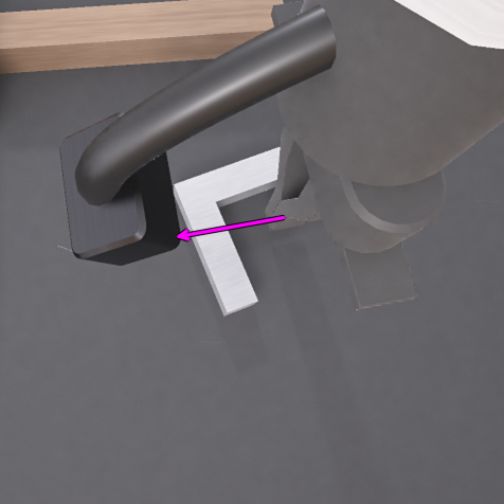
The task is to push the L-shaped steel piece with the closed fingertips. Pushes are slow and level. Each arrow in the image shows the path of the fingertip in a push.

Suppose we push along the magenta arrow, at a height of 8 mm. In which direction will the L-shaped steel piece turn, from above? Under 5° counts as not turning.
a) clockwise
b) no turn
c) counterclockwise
a
